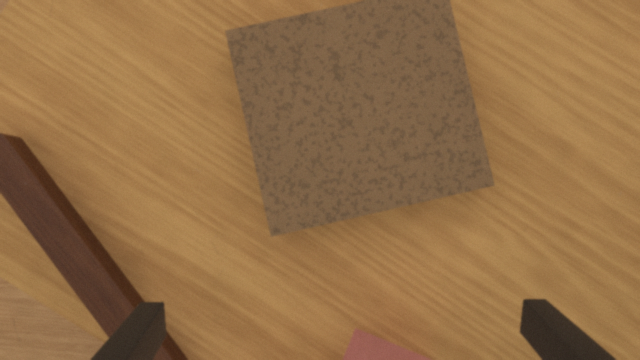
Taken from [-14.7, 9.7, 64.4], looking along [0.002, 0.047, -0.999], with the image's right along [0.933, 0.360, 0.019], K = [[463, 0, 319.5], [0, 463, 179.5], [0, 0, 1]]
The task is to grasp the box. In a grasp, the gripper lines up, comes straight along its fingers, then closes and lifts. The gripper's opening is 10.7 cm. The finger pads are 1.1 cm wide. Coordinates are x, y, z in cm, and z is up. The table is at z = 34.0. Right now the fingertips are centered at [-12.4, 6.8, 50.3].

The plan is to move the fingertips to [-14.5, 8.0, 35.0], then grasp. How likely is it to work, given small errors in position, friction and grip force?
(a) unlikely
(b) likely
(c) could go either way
a

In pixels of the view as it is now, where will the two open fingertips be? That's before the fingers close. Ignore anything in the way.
[218, 226] and [387, 225]
